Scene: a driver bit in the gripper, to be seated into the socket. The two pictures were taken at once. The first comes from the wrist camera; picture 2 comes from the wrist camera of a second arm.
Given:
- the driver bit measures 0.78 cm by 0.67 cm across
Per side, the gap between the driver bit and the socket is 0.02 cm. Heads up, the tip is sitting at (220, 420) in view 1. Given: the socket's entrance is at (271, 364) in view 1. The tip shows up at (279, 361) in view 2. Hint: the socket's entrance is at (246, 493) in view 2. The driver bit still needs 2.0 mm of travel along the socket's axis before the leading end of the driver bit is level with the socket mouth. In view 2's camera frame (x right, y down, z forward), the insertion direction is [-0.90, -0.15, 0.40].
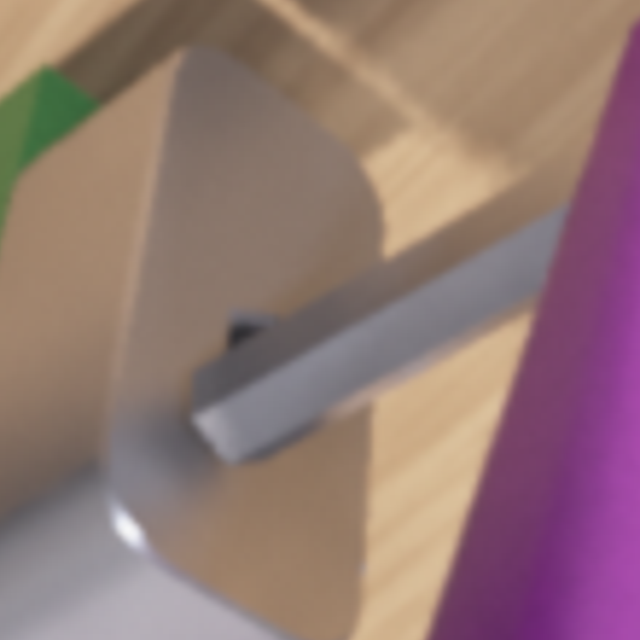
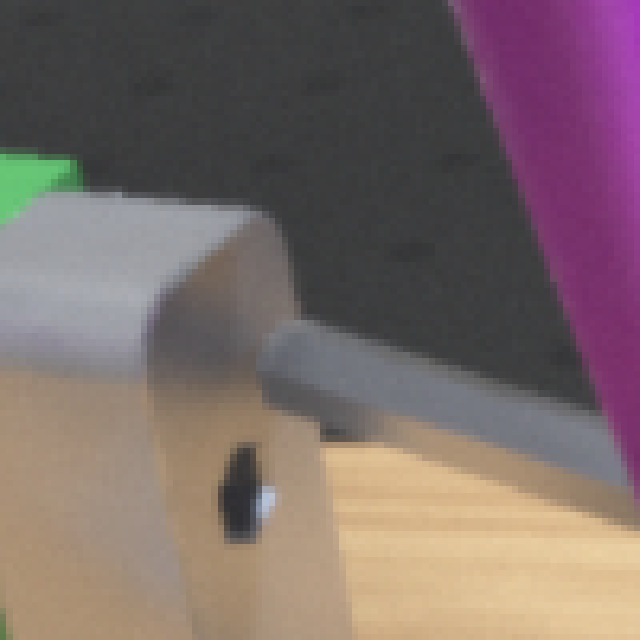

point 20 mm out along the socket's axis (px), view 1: (476, 234)
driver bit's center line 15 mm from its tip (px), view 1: (400, 318)
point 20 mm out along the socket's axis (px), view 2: (467, 526)
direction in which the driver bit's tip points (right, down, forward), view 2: [-0.85, -0.31, 0.43]
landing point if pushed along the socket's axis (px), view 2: (257, 358)
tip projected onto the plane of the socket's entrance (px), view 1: (201, 433)
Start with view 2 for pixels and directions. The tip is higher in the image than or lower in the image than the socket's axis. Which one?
higher
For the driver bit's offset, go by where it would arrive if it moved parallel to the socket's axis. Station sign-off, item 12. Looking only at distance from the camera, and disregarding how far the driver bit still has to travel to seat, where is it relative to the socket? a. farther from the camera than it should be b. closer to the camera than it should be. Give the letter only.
b
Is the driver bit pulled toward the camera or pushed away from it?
pulled
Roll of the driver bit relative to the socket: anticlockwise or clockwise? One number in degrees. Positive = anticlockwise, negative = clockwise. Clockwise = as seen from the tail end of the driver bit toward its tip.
+7
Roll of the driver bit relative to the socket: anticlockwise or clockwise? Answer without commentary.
anticlockwise
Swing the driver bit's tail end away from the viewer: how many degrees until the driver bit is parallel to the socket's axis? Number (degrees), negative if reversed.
+3
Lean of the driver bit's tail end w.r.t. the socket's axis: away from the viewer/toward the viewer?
toward
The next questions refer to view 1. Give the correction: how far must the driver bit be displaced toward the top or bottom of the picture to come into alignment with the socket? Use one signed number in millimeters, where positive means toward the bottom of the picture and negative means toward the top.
-1.4 mm
